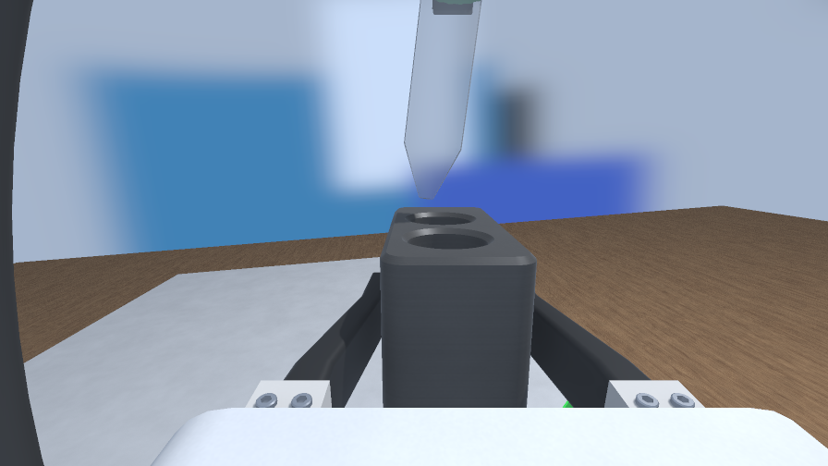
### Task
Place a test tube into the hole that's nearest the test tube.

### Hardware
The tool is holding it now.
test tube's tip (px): (426, 198)
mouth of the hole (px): (440, 217)
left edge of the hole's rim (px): (409, 217)
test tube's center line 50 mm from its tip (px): (439, 89)
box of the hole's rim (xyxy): [409, 212, 472, 223]
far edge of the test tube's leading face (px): (426, 198)
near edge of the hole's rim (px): (440, 224)
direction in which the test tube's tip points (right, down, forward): [-0.12, 0.98, 0.14]
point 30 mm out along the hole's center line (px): (441, 152)
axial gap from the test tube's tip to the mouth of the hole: 8.7 mm
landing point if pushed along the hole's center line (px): (425, 216)
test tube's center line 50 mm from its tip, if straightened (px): (426, 86)

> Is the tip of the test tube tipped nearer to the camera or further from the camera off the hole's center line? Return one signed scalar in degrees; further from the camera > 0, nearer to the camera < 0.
-4

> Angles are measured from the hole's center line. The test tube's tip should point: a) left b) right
b

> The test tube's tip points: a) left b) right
a

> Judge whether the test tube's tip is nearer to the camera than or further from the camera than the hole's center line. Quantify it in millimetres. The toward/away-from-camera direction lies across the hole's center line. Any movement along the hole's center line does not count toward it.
Can't tell exactly from this view: somewhere between 6.0 mm nearer and 5.0 mm further. I'd look again from closer, or from another side.
